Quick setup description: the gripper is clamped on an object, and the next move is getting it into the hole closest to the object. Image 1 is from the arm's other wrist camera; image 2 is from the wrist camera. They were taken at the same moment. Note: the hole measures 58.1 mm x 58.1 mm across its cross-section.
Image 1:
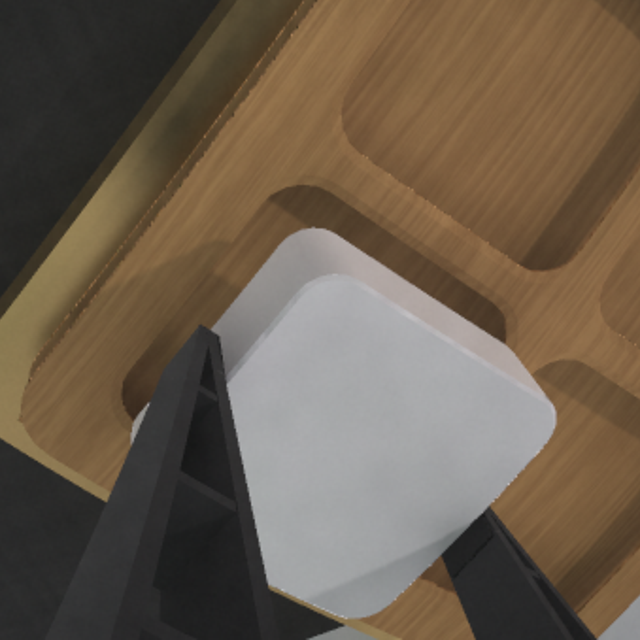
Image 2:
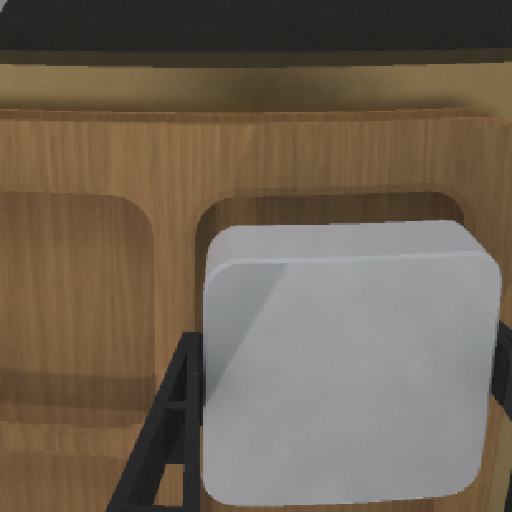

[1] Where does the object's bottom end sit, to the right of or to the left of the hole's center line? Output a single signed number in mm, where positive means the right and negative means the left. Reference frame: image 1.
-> -0.5
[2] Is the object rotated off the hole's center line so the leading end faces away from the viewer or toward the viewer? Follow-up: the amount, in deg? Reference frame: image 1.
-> toward, 2 degrees
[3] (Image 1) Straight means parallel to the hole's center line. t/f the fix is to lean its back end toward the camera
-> true
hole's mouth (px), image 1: (319, 372)
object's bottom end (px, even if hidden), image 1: (328, 404)
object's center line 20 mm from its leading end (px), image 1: (348, 466)
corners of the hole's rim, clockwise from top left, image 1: (291, 166), (527, 326), (339, 540), (101, 405)
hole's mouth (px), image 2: (330, 321)
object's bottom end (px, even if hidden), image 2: (338, 344)
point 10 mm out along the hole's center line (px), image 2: (336, 341)
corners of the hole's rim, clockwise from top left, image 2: (194, 197), (469, 189), (447, 422), (194, 433)
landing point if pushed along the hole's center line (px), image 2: (330, 319)
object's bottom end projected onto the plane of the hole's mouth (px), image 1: (317, 374)
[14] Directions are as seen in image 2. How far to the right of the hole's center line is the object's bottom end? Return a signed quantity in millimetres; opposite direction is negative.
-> 0.2
